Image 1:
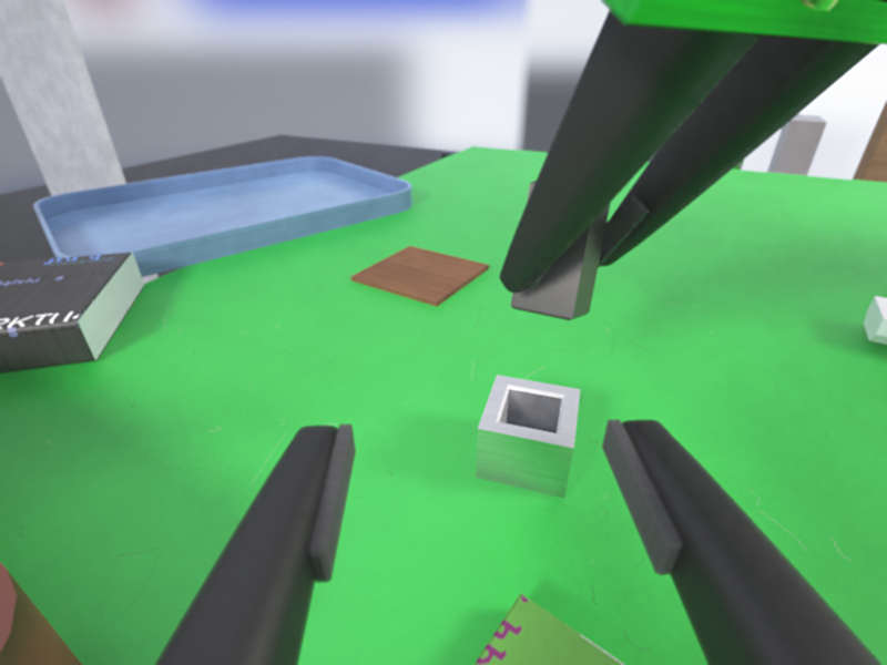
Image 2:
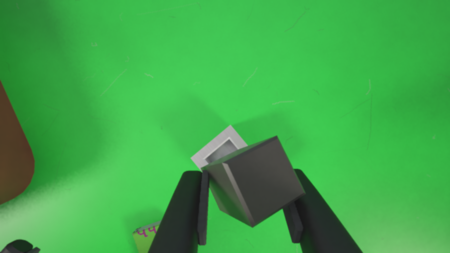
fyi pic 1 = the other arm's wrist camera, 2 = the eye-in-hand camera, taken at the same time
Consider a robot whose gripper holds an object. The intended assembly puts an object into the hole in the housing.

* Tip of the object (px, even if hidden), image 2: (228, 178)
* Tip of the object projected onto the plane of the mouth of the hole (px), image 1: (537, 409)
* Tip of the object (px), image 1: (550, 312)

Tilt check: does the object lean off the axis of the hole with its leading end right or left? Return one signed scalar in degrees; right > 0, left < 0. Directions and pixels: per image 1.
-3

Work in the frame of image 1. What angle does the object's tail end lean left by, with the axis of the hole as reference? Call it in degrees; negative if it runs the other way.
-3
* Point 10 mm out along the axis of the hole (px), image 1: (534, 379)
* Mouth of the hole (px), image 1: (531, 407)
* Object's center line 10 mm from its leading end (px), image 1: (557, 272)

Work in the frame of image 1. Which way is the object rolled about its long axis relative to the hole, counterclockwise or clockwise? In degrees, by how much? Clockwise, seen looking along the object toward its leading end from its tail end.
15° clockwise

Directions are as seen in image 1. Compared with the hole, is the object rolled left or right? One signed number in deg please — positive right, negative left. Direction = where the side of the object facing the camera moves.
-15
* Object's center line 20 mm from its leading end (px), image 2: (249, 178)
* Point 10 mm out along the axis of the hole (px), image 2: (226, 164)
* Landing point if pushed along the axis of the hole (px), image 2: (229, 164)

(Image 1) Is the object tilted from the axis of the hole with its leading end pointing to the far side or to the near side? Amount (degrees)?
20° to the near side

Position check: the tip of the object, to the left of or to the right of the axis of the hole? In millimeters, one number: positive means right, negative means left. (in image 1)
2

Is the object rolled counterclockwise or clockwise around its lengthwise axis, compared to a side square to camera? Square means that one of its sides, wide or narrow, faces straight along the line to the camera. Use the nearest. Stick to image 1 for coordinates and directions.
Clockwise
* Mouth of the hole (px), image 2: (227, 161)

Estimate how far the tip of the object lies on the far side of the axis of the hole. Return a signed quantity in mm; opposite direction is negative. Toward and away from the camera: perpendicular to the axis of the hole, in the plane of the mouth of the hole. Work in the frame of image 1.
0

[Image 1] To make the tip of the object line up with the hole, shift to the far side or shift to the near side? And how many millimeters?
0 mm

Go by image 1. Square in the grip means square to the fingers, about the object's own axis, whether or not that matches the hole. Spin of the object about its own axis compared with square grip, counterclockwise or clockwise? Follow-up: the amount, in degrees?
25° counterclockwise
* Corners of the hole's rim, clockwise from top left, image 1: (509, 386), (562, 396), (556, 431), (499, 420)
